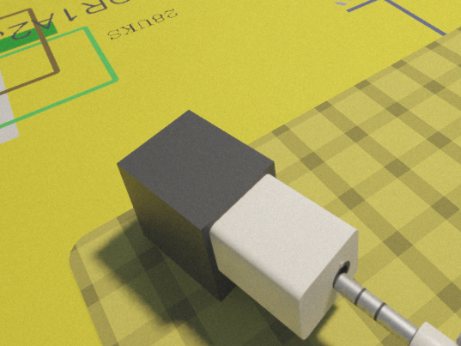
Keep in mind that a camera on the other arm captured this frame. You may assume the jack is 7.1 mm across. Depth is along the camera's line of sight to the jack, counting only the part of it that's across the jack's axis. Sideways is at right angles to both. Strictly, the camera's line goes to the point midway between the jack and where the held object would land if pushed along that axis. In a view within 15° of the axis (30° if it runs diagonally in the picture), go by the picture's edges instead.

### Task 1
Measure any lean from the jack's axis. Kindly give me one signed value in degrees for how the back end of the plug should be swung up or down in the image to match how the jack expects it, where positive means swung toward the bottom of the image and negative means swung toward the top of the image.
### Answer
-2°

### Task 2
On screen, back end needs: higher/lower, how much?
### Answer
Higher, 2°

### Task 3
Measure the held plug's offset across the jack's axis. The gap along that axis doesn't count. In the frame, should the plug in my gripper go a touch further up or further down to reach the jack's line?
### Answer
up
